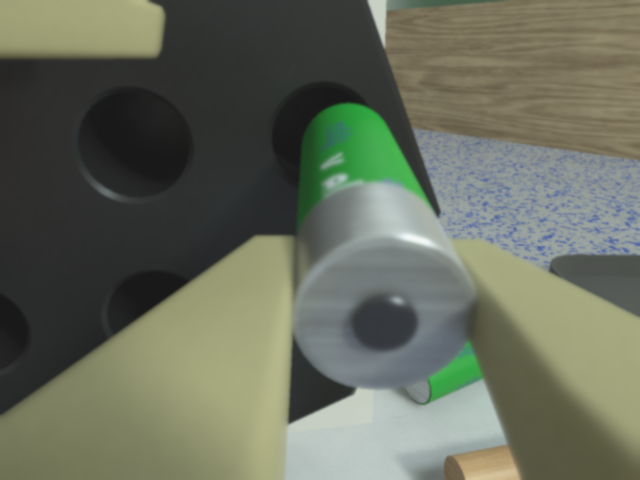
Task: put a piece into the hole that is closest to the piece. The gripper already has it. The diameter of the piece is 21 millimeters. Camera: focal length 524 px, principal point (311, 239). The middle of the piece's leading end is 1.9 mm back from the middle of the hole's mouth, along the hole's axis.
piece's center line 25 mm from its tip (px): (354, 185)
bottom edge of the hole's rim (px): (322, 189)
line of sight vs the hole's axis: 14°
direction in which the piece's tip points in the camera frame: [0.00, -0.43, 0.90]
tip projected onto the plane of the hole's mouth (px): (344, 147)
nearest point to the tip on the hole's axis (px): (324, 140)
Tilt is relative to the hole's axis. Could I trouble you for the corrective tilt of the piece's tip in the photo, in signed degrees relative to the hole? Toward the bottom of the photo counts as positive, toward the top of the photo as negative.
+5°
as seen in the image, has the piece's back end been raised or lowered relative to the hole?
it's been lowered.
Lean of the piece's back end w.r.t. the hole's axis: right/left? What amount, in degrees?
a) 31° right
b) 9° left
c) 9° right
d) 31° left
b
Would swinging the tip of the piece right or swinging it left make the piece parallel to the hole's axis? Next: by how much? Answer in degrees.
9° left
